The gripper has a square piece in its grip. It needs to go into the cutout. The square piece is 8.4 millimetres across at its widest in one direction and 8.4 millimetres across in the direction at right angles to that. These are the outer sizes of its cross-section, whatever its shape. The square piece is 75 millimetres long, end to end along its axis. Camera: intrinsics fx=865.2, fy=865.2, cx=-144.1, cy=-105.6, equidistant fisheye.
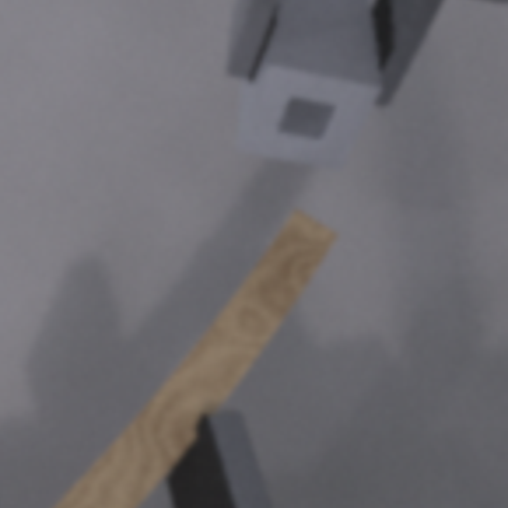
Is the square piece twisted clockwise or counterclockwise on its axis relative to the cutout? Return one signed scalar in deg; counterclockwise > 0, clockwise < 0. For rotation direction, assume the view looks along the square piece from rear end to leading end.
+1
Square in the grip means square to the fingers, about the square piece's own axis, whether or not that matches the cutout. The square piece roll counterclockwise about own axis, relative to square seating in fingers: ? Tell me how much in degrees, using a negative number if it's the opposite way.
+10
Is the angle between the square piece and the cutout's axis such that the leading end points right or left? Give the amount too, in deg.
right, 27 deg
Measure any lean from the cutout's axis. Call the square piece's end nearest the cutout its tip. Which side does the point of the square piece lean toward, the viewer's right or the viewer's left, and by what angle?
The viewer's right, 27°
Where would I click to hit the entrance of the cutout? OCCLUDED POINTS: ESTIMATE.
x=306, y=120
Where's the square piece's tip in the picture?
x=309, y=234
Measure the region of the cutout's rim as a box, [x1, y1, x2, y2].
[276, 98, 337, 142]
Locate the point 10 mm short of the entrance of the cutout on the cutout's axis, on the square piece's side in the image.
x=306, y=158
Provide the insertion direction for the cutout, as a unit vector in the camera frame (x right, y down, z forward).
[0.38, -0.48, 0.79]
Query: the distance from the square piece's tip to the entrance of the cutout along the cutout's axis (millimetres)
29.0 mm
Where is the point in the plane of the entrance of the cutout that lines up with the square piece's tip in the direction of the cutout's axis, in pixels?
x=310, y=114
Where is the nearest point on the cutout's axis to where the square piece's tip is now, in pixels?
x=304, y=241
